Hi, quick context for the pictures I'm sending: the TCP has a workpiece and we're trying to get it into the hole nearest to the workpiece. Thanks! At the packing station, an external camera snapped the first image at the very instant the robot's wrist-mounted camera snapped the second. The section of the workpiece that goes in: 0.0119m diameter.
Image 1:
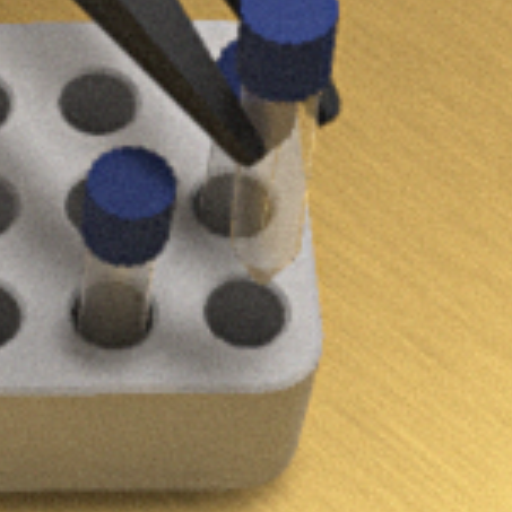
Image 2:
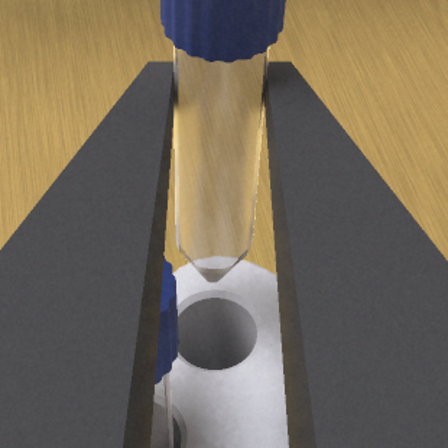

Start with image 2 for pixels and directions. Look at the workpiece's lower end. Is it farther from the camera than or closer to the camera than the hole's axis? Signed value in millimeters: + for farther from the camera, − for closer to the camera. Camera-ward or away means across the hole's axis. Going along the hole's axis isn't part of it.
1.9
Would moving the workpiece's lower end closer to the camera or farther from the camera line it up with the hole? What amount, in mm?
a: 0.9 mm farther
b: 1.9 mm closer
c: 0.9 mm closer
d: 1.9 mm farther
b
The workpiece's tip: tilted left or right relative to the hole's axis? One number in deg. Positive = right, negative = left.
-1
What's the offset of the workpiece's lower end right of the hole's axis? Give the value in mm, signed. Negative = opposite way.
-0.3
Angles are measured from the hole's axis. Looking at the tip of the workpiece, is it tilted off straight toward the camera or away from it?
Away
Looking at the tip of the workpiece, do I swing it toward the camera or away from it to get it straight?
Toward
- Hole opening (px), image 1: (245, 310)
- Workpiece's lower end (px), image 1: (262, 277)
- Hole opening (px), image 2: (214, 329)
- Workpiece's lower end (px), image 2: (212, 274)
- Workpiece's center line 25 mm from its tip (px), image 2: (216, 177)
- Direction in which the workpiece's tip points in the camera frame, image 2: [-0.03, 0.69, 0.72]
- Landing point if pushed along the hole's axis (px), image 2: (213, 319)
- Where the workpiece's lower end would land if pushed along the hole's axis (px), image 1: (253, 317)
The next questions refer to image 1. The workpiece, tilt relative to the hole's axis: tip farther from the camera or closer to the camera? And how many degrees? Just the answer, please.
1 deg closer
